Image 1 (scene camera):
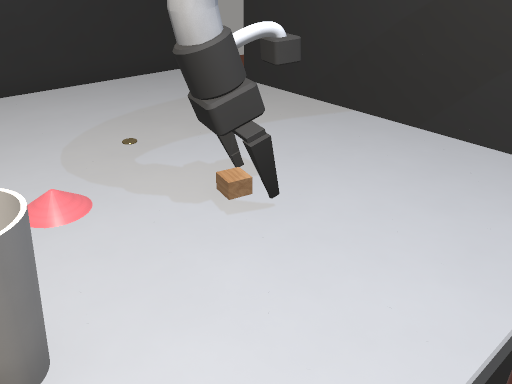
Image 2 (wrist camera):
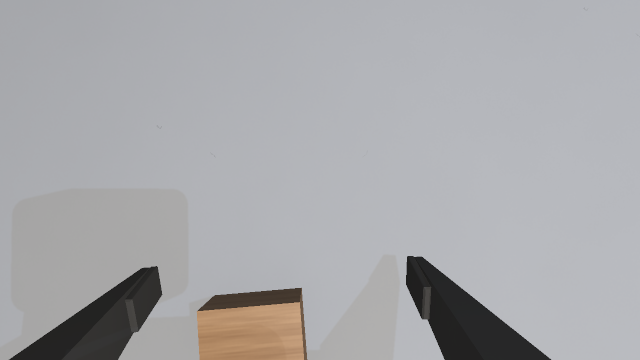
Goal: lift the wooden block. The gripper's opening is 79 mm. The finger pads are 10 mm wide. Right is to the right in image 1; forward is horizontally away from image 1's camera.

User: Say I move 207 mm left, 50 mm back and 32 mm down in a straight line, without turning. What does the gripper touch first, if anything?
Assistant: The table
